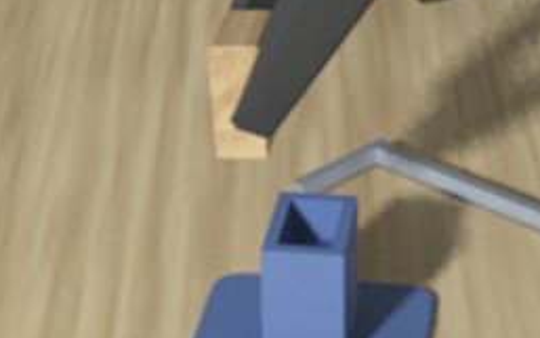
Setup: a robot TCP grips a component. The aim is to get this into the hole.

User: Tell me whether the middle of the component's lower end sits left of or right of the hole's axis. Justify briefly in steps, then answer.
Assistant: Lower end at (250, 139), hole at (310, 222)
Gap along the axis ≈ 13.7 mm
Pushed straight in, it lands at (251, 199)
Its miss has a component of 58.3 px left
Scale that way ≈ 4.91 px/mm
Offset = 58.3 / 4.91 = 11.9 mm
Answer: Left
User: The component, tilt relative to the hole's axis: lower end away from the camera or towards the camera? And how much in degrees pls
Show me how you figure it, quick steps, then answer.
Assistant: Lower end at (250, 139)
20 mm back along its center line: (242, 49)
If it were straight, that would be at (248, 49)
The difference has a component of 0.0 px away from the camera
At about 2.03 px/mm, that's 0.0 / 2.03 = 0.0 mm
Its top leans asin(0.0 / 20) = 0° that way
Answer: 0 degrees
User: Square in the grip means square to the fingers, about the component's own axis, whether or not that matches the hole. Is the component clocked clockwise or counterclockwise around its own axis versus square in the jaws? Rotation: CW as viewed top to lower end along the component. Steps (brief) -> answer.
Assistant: Across its lower end, its midline runs from (229, 139) to (271, 140)
Square in the fingers, that would run from (228, 142) to (271, 136)
So it's rolled about 19° clockwise
Answer: Clockwise
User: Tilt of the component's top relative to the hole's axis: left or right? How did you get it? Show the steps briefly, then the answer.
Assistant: Lower end at (250, 139)
20 mm back along its center line: (242, 49)
If it were straight, that would be at (248, 49)
The difference has a component of 5.2 px left
At about 5.04 px/mm, that's 5.2 / 5.04 = 1.0 mm
Its top leans asin(1.0 / 20) = 3° that way, so its lower end points right
Answer: Left
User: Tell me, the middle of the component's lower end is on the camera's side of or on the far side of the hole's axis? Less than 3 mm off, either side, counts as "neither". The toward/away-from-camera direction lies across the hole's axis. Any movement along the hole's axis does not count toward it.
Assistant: Far side
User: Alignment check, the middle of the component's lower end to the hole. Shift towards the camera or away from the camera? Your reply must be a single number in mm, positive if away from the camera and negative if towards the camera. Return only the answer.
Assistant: -10.4
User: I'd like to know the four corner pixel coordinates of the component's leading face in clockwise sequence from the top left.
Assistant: (236, 120), (278, 121), (264, 159), (221, 159)
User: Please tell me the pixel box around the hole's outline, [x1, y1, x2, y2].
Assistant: [276, 198, 343, 248]
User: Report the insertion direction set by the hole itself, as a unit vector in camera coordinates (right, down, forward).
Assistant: [0.05, 0.89, 0.46]
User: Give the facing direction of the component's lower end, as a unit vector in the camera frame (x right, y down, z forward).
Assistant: [0.10, 0.88, 0.46]
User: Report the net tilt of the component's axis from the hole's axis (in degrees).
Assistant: 3
